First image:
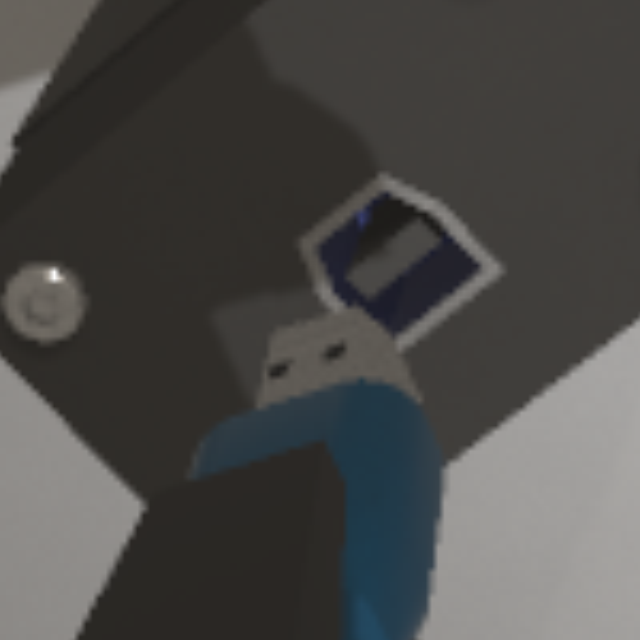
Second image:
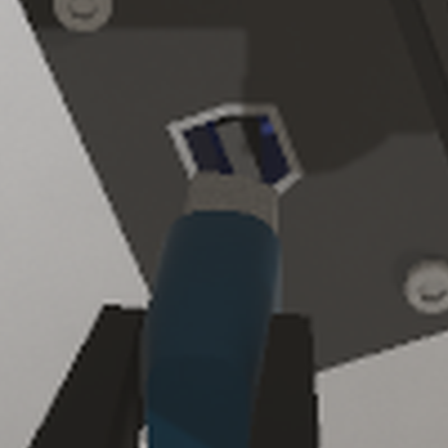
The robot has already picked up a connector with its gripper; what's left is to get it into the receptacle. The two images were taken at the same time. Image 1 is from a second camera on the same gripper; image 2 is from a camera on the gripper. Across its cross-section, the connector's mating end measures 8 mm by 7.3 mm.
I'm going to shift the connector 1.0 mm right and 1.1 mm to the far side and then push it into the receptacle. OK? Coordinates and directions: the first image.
No. That move goes the wrong way. Tilt the connector's tail end 4.3 degrees left and 2.5 degrees to the near side, pivoting on its tip. Turn it 20.9 degrees counterclockwise, as seen from its tail end. Shift the connector 1.0 mm right and 1.1 mm to the near side. Then slide it straight in.
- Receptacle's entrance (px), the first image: x=391, y=263
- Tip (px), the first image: x=338, y=366
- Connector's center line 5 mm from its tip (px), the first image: x=331, y=406
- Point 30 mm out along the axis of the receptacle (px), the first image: x=320, y=469
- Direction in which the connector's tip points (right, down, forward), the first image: [0.06, -0.53, 0.85]
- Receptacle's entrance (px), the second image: x=238, y=157
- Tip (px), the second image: x=235, y=213
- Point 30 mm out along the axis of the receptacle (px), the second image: x=236, y=315
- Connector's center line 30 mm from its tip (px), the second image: x=201, y=399
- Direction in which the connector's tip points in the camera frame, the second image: [0.06, -0.53, 0.85]
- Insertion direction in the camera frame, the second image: [-0.03, -0.50, 0.87]
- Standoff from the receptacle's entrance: 14.5 mm
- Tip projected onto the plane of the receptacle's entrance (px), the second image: x=236, y=142
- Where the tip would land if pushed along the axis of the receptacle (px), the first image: x=371, y=273

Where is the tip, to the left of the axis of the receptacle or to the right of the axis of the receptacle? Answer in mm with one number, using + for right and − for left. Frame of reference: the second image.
-0.2
